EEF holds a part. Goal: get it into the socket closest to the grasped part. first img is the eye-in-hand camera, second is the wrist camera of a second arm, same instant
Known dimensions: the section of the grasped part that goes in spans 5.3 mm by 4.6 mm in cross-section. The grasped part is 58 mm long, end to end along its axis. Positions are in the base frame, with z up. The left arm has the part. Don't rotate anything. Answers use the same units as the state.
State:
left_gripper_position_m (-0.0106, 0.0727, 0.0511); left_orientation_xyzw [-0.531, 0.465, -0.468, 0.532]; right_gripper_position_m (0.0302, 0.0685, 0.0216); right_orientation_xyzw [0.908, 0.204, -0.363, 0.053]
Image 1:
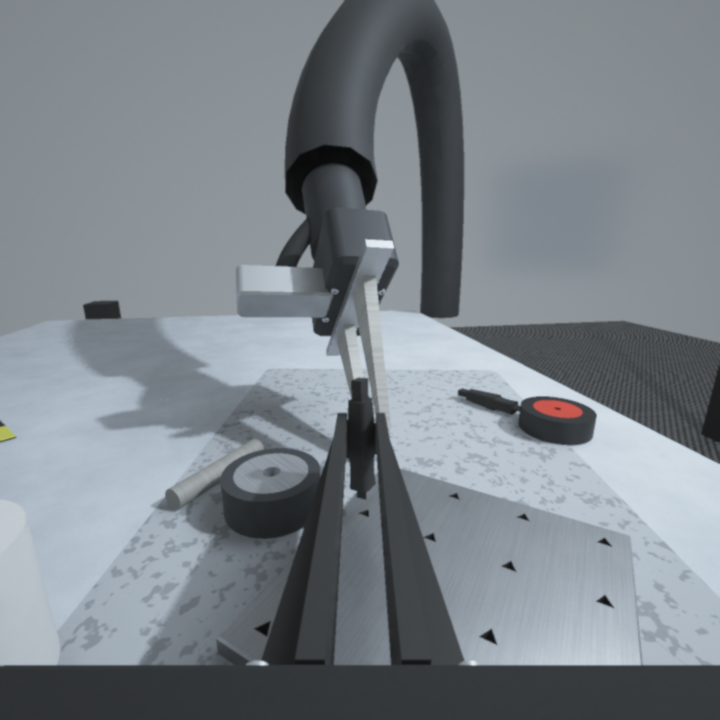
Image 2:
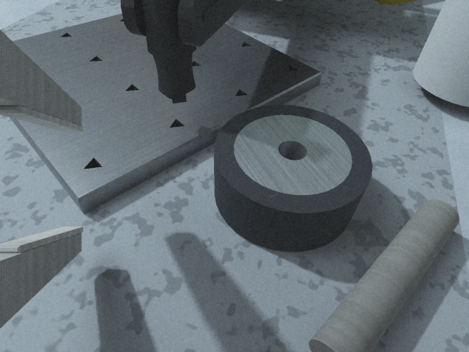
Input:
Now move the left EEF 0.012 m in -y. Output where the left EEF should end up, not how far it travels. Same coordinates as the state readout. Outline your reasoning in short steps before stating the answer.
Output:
Now at (-0.0106, 0.0727, 0.0511)
Move by (0.0000, -0.0120, 0.0000)
x: -0.0106 + 0.0000 = -0.0106
y: 0.0727 - 0.0120 = 0.0607
z: 0.0511 + 0.0000 = 0.0511
So: (-0.0106, 0.0607, 0.0511)
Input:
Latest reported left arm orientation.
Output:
[-0.531, 0.465, -0.468, 0.532]
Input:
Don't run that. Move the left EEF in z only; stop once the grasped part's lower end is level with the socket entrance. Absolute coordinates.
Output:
(-0.0106, 0.0727, 0.0408)
